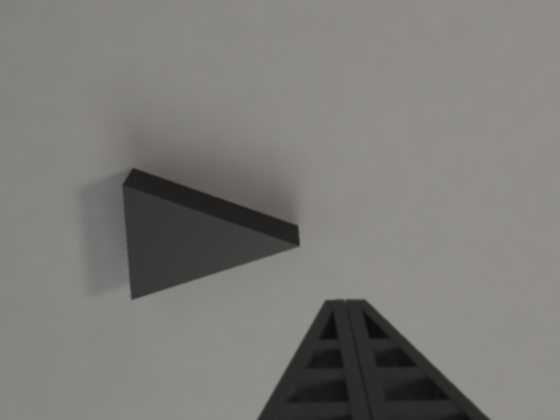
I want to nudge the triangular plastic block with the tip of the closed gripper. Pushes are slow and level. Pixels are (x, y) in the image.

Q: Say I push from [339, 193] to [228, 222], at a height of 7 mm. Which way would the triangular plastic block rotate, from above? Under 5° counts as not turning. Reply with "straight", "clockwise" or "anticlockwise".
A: clockwise
